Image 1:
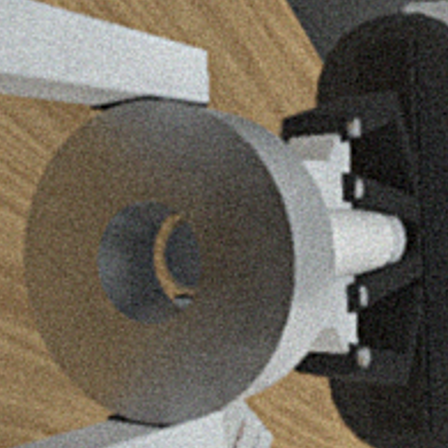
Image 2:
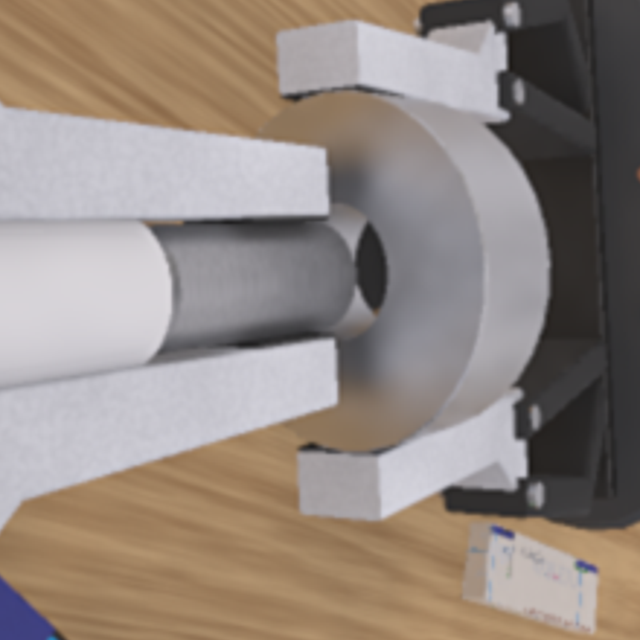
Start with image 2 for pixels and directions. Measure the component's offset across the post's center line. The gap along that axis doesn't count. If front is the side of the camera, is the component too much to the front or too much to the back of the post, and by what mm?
Too much to the front, 1.9 mm.

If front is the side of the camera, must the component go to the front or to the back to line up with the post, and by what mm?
To the back, 1.9 mm.

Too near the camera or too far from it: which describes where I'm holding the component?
Too near the camera.
